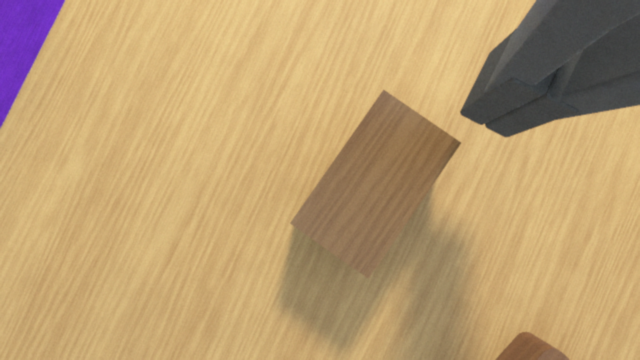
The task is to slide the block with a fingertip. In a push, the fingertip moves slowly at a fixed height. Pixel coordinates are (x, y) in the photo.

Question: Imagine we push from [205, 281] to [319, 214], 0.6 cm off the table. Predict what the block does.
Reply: It slides along with almost no turn.
